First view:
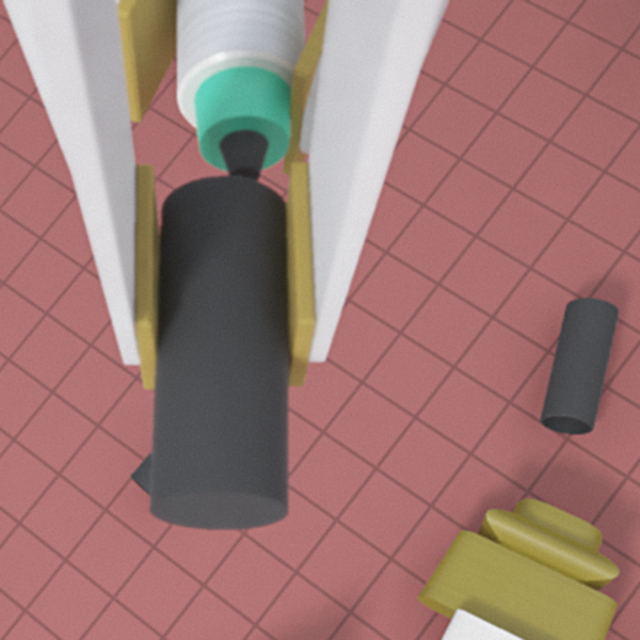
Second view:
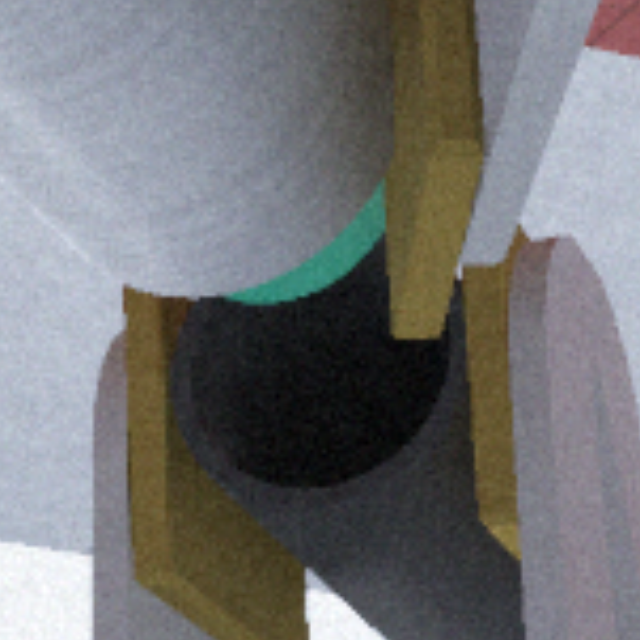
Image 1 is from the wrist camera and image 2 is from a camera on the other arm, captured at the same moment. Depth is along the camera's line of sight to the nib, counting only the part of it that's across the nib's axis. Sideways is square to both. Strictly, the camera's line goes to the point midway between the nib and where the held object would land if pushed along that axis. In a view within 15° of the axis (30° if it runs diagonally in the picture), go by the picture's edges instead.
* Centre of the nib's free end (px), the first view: [244, 176]
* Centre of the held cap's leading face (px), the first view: [224, 212]
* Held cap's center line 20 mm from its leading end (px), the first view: [222, 344]
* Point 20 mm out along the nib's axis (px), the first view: [248, 300]
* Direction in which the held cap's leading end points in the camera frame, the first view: [0.02, -0.96, 0.27]
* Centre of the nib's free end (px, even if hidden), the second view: [315, 222]
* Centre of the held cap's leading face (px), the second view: [318, 359]
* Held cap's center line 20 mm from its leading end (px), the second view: [418, 474]
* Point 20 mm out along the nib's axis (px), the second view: [431, 358]
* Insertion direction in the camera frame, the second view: [-0.38, -0.25, -0.89]
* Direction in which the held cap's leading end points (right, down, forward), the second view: [-0.35, -0.24, -0.90]
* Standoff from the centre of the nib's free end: 8 mm
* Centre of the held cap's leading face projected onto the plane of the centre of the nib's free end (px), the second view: [263, 301]
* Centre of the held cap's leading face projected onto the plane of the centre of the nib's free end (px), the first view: [223, 160]
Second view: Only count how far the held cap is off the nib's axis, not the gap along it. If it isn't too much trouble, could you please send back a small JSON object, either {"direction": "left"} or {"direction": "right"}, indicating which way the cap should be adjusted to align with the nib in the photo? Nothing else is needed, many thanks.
{"direction": "right"}
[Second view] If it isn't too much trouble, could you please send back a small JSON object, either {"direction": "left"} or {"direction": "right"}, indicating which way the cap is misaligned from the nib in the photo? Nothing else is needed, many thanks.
{"direction": "left"}
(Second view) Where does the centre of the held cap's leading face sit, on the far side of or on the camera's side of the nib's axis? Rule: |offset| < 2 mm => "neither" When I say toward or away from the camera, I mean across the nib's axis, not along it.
neither
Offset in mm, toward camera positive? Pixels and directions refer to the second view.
1 mm
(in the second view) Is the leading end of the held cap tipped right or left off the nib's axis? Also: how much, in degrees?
1.3° right
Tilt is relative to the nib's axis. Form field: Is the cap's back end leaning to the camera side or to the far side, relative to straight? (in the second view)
The back end leans 1.5° to the far side.
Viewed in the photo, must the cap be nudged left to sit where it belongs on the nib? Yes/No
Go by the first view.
No
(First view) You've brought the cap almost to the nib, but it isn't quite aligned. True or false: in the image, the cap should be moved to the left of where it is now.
False
